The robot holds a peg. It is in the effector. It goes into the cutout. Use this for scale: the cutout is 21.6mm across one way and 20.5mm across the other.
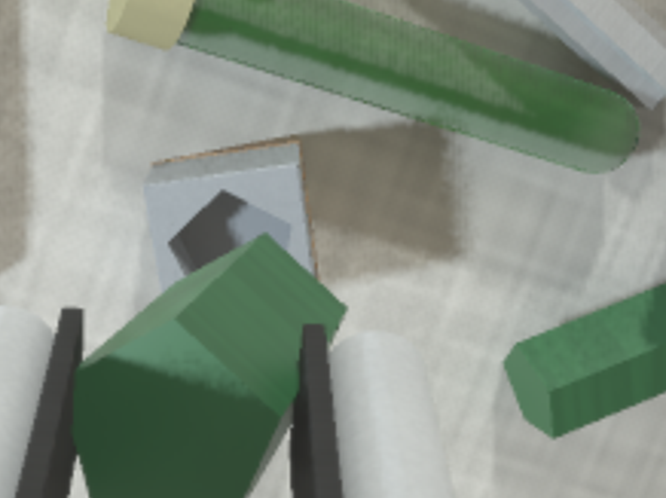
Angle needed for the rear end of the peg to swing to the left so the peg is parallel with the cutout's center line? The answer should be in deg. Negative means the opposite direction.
-11

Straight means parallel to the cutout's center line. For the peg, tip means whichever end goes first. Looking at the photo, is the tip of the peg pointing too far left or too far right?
It's pointing too far right.

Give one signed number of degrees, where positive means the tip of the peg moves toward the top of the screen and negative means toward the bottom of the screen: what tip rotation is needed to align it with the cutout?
2

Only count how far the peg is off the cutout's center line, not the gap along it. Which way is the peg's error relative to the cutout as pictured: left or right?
Right

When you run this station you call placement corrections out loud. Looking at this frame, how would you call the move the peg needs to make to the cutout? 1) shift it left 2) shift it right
1

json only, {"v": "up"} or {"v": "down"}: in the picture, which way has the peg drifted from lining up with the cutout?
{"v": "up"}

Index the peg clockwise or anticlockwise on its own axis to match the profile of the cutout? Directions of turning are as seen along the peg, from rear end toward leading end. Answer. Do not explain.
Anticlockwise
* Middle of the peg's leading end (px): (257, 323)
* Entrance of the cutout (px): (232, 253)
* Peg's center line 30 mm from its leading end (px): (185, 409)
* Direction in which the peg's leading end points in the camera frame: [0.25, -0.25, 0.93]

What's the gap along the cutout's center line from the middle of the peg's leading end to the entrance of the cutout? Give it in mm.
Hard to tell when looking along the axis: about 74 to 98 mm. A look from the side would help.
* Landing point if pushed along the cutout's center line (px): (267, 184)
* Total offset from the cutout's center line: 14 mm
